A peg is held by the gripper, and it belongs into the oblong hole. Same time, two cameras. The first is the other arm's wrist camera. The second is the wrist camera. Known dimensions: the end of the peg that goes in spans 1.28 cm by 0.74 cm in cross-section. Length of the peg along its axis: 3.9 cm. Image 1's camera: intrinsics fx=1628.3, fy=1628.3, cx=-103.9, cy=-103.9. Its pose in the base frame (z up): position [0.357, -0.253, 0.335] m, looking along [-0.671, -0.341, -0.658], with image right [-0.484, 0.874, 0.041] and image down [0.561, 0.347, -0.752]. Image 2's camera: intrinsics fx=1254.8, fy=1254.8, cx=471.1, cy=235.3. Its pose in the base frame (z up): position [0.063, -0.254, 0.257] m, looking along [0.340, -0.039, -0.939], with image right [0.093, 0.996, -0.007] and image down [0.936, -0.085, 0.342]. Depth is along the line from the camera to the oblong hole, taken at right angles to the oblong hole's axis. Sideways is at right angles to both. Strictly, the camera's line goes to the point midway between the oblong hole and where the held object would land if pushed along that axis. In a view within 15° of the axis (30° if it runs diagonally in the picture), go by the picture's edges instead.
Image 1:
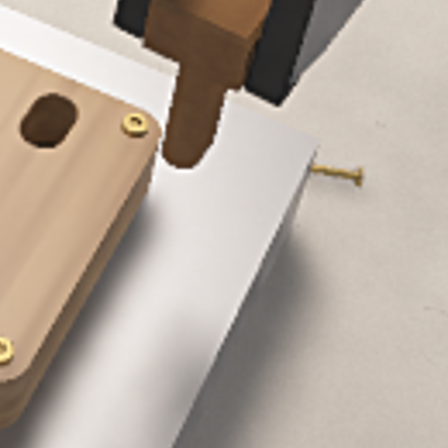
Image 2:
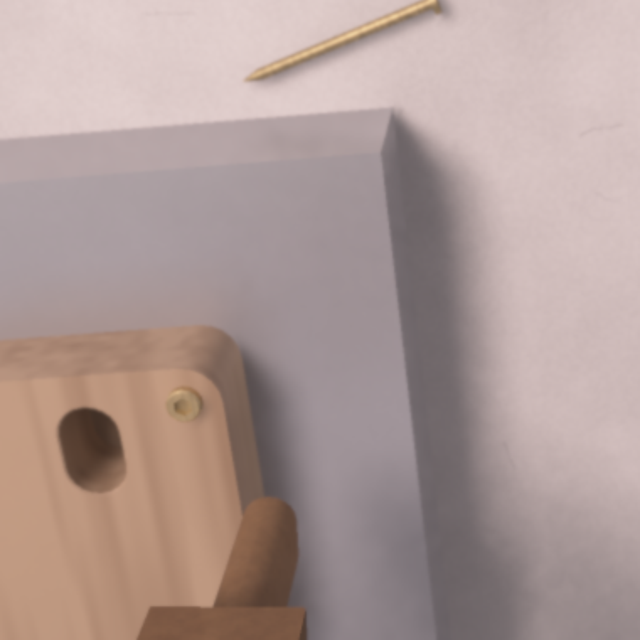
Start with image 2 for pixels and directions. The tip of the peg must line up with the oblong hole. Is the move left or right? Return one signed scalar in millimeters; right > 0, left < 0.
-28.2
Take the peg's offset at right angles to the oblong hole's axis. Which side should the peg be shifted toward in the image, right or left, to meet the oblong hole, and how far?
Left, 28.2 mm
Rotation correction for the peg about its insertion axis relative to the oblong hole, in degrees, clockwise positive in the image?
-5
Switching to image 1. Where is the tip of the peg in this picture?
[187, 144]
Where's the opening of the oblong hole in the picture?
[49, 120]
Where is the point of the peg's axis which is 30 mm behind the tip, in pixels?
[215, 28]
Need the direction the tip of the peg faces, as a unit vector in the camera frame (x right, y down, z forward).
[-0.04, 0.75, 0.66]
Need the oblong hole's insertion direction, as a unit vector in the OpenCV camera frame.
[-0.04, 0.75, 0.66]
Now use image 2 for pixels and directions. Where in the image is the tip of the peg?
[271, 537]
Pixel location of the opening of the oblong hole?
[92, 451]
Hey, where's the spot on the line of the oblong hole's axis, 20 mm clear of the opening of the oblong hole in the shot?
[49, 526]
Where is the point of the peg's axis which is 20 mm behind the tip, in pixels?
[244, 629]
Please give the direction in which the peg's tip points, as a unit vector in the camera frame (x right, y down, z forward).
[0.01, -0.34, 0.94]
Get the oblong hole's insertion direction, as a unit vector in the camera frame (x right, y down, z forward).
[0.01, -0.34, 0.94]
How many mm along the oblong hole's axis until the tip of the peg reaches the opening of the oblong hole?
16.9 mm
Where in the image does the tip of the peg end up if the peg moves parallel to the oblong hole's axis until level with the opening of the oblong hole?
[288, 473]
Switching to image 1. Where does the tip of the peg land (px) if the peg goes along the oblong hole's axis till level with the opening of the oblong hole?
[173, 202]
